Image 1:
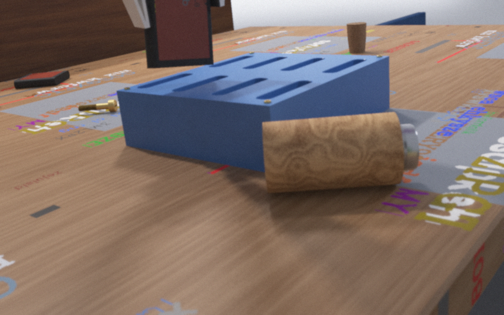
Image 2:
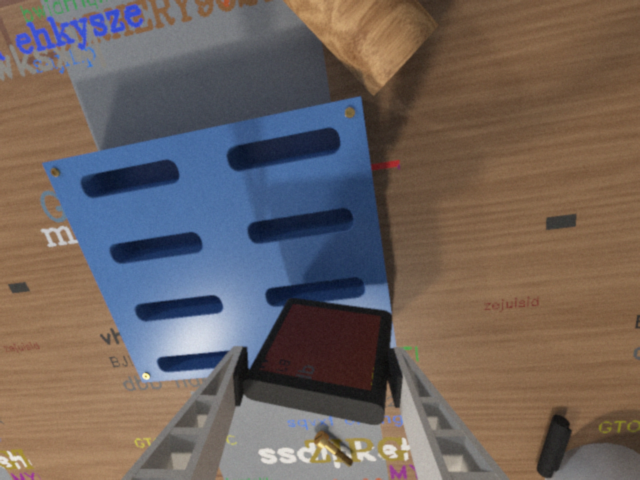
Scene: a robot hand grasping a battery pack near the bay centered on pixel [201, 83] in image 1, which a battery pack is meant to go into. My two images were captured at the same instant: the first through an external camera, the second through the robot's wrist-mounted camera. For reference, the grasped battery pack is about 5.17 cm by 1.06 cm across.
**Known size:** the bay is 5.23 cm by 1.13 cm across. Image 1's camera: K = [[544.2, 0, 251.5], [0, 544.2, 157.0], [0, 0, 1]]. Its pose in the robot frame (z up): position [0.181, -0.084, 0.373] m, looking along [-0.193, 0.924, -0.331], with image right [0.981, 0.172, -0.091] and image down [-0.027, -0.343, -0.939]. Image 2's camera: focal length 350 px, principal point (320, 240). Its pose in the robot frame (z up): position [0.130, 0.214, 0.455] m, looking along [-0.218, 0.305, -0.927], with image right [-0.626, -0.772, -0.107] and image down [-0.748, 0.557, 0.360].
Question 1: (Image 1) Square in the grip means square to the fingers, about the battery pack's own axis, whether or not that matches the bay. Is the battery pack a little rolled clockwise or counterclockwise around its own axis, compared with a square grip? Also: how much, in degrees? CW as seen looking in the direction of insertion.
counterclockwise, 1 degree
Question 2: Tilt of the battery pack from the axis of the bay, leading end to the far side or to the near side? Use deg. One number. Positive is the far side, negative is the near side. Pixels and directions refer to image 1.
-8
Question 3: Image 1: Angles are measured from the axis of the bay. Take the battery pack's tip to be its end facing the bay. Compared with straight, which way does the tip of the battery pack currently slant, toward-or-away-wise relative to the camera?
Toward the camera
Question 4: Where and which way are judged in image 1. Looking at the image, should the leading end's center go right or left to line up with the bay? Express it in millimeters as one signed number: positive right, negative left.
12.1
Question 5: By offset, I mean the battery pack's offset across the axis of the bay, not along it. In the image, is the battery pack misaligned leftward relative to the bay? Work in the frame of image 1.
Yes
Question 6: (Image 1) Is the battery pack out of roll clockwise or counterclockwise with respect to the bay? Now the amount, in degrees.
clockwise, 11 degrees
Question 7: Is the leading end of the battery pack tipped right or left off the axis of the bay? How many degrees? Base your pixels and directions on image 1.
left, 4 degrees
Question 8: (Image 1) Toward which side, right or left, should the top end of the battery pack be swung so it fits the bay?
left
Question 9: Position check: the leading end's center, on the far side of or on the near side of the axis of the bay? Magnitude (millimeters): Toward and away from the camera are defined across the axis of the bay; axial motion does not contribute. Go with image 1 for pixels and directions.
near side, 5.4 mm
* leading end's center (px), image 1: (181, 66)
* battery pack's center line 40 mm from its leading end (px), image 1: (177, 6)
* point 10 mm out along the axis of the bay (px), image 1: (199, 69)
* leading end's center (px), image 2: (337, 312)
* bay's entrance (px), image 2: (314, 292)
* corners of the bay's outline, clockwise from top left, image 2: (263, 288), (362, 276), (366, 296), (268, 307)
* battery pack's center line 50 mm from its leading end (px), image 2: (310, 398)
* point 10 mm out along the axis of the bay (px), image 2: (311, 302)
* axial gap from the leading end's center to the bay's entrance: 14.1 mm
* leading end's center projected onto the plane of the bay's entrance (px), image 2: (339, 297)
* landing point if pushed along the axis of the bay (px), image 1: (184, 86)
